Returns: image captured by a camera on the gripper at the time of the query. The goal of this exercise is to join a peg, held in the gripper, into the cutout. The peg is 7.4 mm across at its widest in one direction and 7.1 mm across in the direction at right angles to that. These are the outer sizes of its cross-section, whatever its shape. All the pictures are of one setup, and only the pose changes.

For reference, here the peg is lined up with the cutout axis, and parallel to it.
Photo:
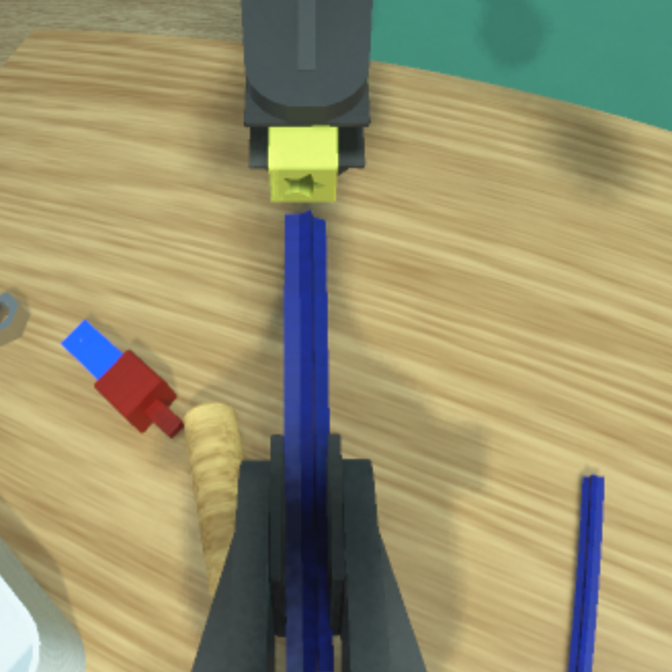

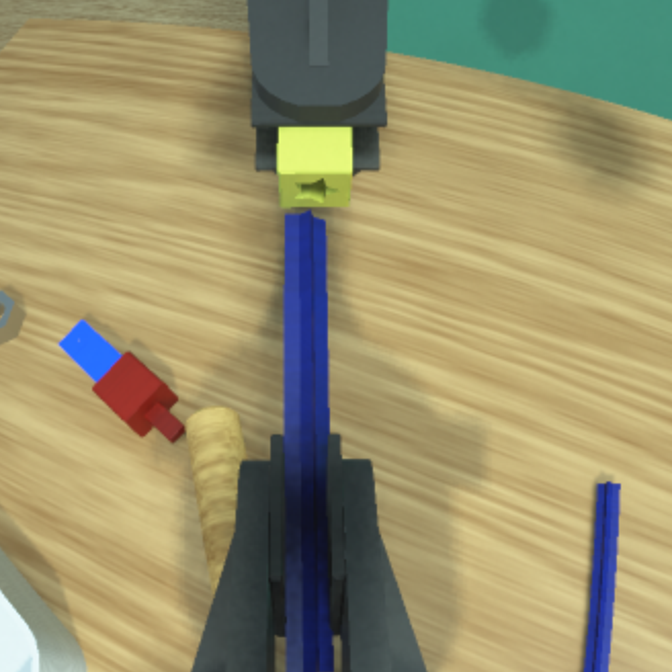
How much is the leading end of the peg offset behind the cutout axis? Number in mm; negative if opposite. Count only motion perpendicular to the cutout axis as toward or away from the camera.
+8
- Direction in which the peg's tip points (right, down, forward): [-0.02, -0.98, 0.21]

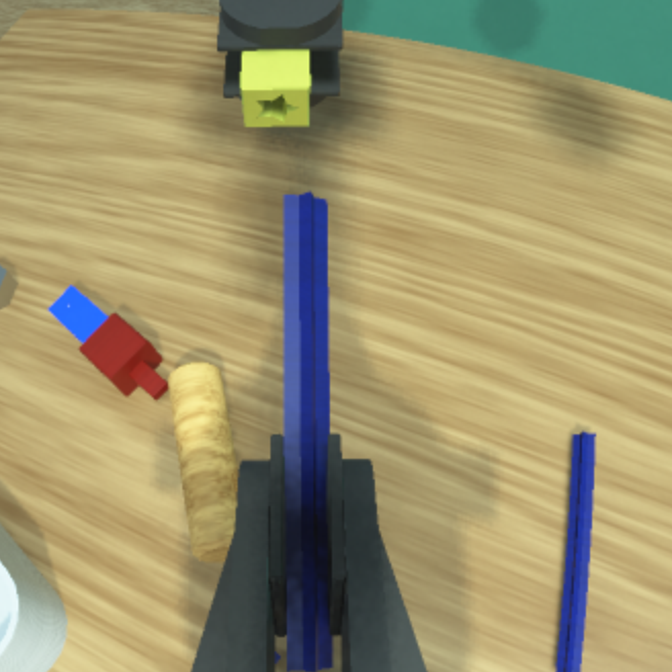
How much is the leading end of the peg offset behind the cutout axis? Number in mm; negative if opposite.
0
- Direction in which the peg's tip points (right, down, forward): [-0.01, -1.00, 0.04]

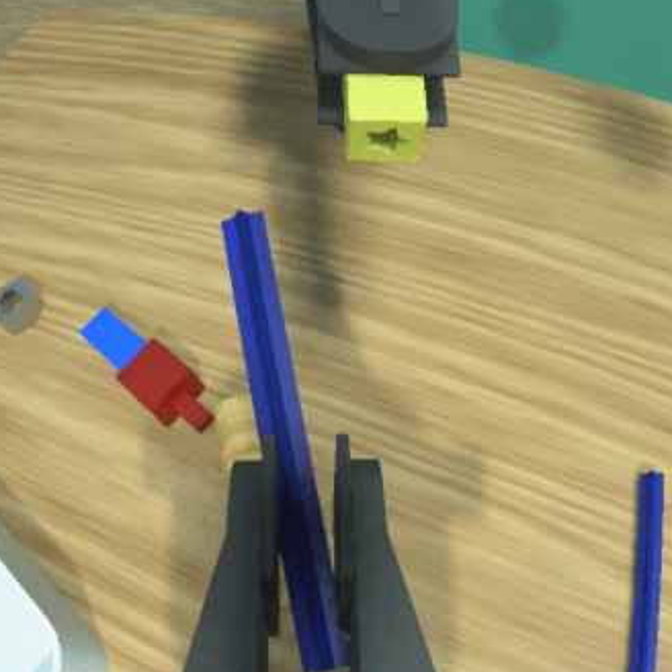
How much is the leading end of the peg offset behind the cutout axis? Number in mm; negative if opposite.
+15
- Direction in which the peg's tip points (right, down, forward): [-0.19, -0.97, 0.16]

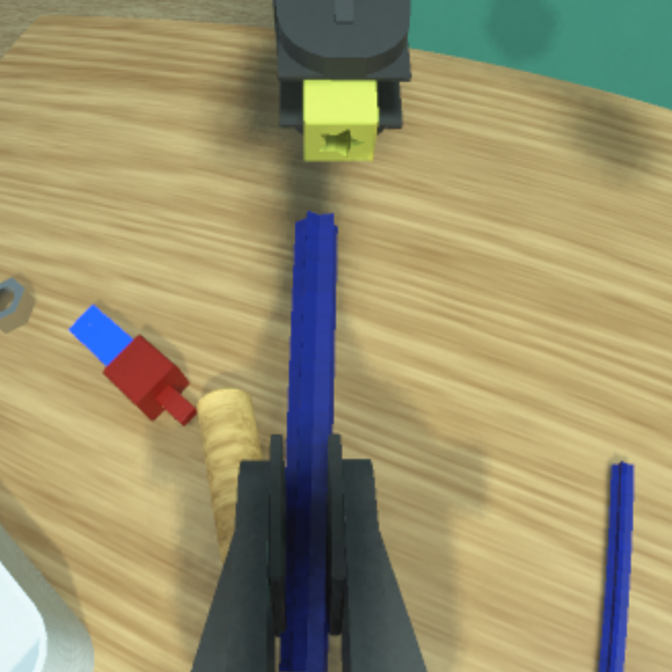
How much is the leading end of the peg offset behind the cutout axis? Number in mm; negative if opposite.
+11
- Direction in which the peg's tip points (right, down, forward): [0.02, -0.98, 0.22]

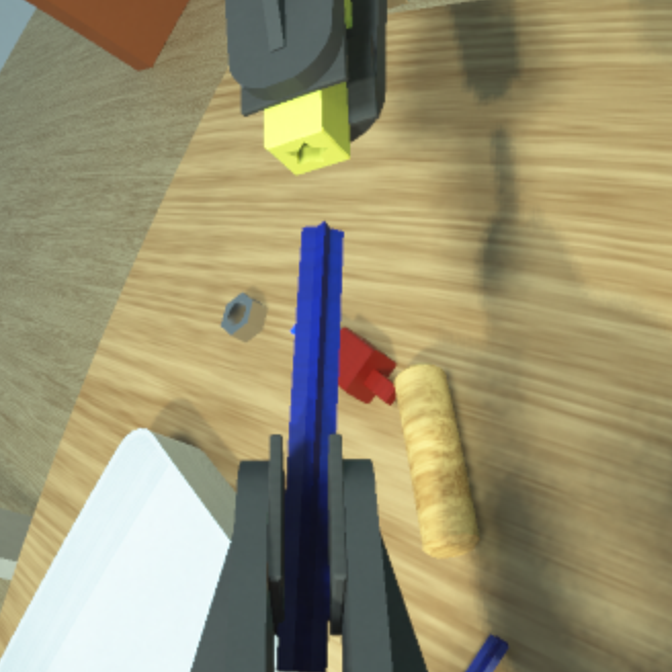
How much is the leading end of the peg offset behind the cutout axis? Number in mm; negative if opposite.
+1
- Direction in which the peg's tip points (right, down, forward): [0.04, -0.95, 0.30]

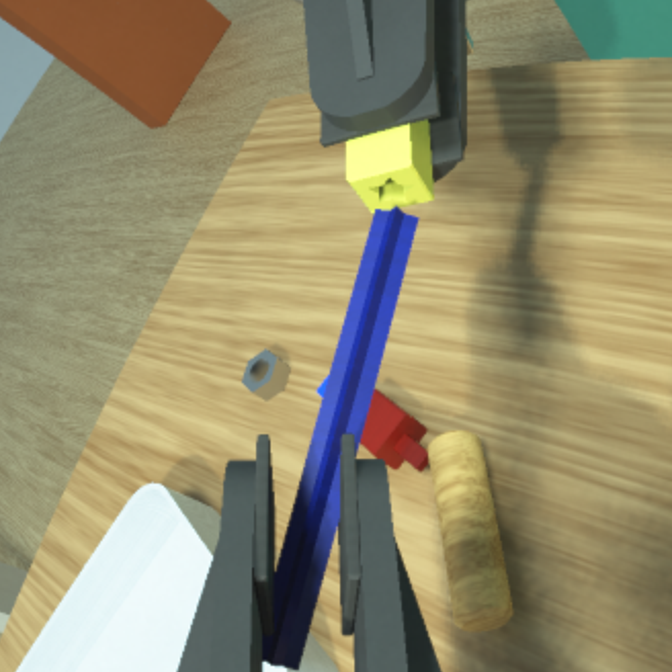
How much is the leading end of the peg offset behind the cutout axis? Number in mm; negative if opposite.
-2
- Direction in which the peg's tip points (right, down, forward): [0.26, -0.96, 0.11]

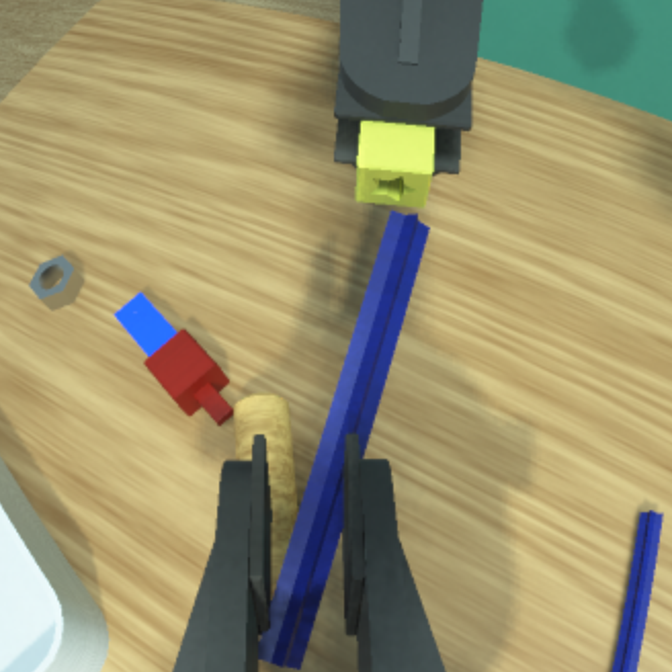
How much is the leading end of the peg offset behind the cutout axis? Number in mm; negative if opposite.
+7
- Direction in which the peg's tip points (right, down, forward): [0.29, -0.95, 0.13]
